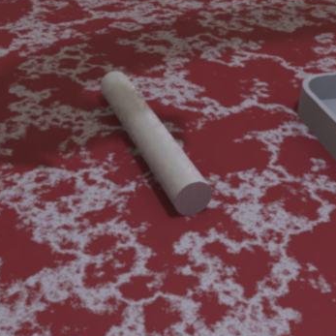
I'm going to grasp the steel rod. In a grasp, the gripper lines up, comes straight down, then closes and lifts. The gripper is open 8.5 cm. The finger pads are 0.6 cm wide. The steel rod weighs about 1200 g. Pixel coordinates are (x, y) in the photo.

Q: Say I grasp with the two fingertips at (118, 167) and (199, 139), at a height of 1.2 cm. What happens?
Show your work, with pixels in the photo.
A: Way in: clear.
The fingers overlap it by 1.9 cm from their tips.
Width at the pads: 3.3 cm
Once gripped, the pads press on it about 15° from head-on.
Weight: about 1200 g
Center of mass: (147, 132), 3.1 cm horizontally from the middle of where it's gripped
That's more twist than the pads can resist.
Answer: It swings in the fingers, since they grip too far from its center of mass.
